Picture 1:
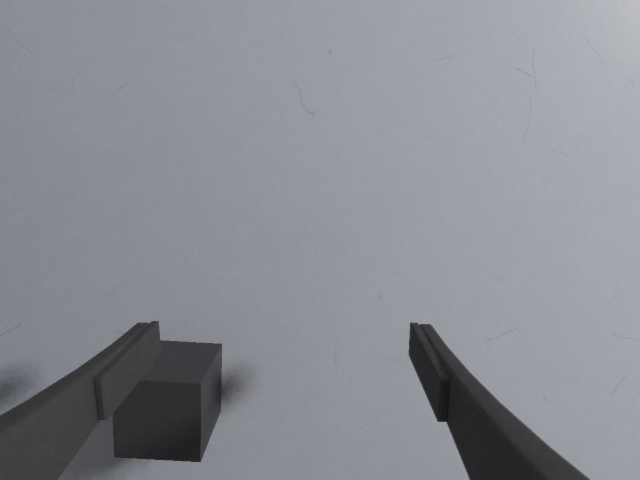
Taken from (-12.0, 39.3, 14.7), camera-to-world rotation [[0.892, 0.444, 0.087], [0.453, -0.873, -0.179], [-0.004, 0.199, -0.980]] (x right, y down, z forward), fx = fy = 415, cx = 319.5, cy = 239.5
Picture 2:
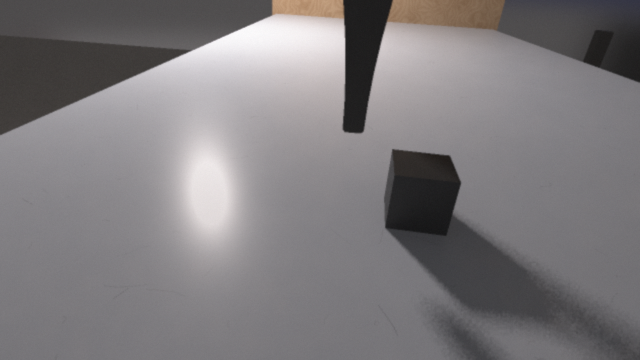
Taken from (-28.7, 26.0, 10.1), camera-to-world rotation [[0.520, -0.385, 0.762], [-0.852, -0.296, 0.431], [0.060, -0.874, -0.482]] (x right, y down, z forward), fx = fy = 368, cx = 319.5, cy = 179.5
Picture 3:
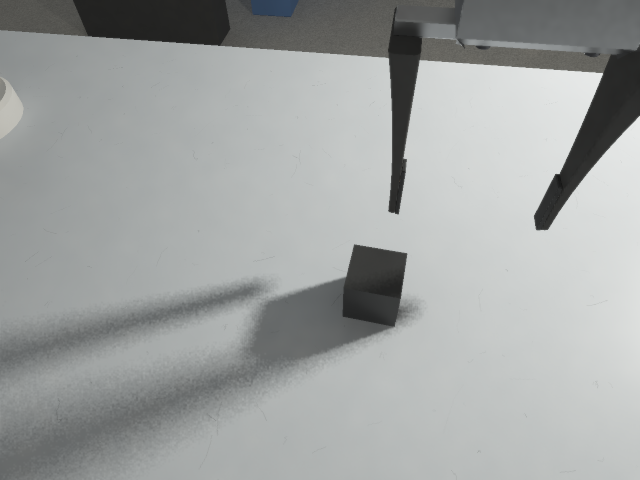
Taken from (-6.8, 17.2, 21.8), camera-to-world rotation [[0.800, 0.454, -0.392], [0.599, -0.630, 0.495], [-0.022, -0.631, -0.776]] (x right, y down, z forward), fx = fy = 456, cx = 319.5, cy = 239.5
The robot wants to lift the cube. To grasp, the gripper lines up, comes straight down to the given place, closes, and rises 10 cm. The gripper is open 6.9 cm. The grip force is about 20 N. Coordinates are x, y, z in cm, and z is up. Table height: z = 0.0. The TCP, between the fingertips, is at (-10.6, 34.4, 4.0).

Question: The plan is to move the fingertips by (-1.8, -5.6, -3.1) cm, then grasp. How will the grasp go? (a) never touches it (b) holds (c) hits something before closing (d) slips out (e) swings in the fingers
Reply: b

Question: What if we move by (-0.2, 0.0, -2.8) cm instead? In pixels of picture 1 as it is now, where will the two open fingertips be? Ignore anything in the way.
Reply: (187, 300) and (388, 301)

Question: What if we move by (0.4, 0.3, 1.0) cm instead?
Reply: (164, 351) and (435, 352)

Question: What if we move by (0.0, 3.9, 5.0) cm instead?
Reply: (130, 263) and (615, 266)

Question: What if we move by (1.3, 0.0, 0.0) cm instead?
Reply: (204, 357) and (450, 358)
